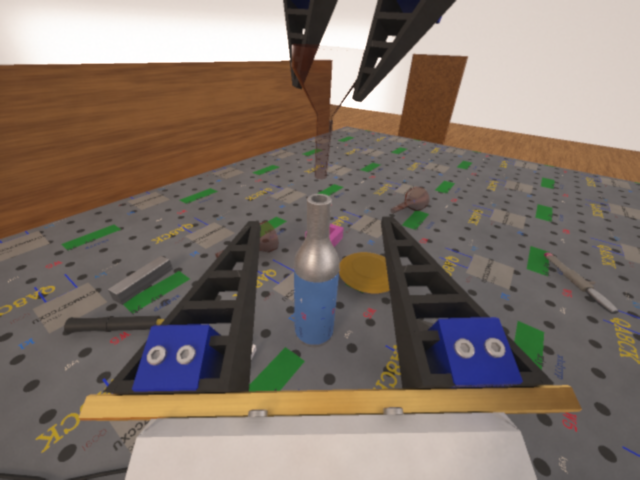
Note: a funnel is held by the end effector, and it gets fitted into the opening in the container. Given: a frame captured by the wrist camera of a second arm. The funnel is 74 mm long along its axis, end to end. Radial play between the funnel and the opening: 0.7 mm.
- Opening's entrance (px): (319, 198)
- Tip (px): (320, 176)
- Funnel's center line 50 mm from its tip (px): (326, 97)
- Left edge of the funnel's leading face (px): (314, 176)
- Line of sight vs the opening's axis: 64 degrees
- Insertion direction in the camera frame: [-0.03, 0.83, 0.55]
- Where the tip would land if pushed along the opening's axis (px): (319, 195)
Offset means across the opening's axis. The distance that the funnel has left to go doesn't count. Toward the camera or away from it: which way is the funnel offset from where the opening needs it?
Away
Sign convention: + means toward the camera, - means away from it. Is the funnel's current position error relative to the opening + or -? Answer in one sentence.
The error is -.
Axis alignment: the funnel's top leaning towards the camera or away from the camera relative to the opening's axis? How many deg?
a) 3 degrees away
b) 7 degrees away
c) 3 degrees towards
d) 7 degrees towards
c
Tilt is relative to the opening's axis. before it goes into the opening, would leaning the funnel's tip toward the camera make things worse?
no
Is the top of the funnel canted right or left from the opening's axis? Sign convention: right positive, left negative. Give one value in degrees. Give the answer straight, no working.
2
